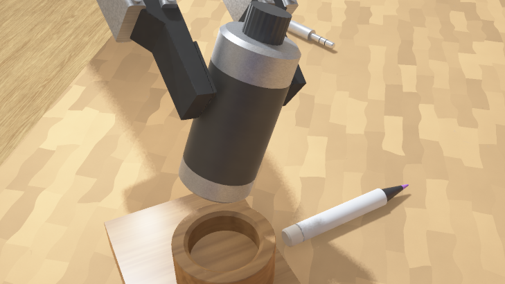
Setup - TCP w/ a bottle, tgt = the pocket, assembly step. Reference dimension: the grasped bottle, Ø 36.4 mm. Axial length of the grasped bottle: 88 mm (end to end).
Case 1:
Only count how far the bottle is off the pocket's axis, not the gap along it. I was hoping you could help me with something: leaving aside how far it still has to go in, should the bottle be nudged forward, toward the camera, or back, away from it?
forward

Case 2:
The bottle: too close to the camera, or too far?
Too far

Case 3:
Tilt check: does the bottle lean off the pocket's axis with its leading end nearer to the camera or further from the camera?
nearer

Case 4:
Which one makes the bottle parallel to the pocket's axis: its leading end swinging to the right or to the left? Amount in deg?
right, 19 deg

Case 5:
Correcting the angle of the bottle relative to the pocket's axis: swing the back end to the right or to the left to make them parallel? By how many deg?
left, 19 deg

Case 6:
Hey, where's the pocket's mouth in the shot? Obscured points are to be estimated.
(223, 239)

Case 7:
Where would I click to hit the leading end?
(213, 182)

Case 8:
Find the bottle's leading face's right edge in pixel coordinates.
(245, 189)

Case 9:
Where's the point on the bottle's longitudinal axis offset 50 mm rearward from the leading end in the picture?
(244, 91)

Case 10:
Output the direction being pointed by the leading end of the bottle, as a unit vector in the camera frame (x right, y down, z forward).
[-0.30, 0.84, 0.45]

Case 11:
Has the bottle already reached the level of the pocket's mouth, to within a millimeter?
no

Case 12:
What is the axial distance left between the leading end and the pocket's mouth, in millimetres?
33.9 mm

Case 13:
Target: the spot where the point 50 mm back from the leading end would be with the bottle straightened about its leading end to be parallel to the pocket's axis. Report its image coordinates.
(208, 97)

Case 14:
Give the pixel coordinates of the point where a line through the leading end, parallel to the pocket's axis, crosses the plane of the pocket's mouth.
(216, 229)

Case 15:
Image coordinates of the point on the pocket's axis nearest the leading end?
(221, 192)
